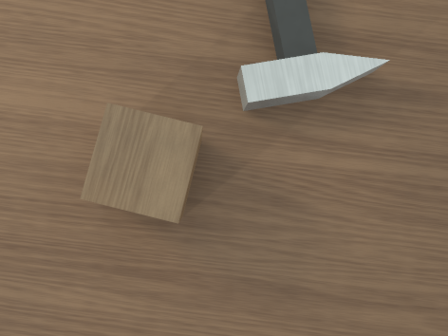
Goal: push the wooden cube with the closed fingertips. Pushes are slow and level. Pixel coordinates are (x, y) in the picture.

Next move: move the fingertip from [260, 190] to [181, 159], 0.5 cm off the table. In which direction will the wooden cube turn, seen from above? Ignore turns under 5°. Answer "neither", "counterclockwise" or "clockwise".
counterclockwise

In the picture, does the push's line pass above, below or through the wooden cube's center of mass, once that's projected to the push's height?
Above it
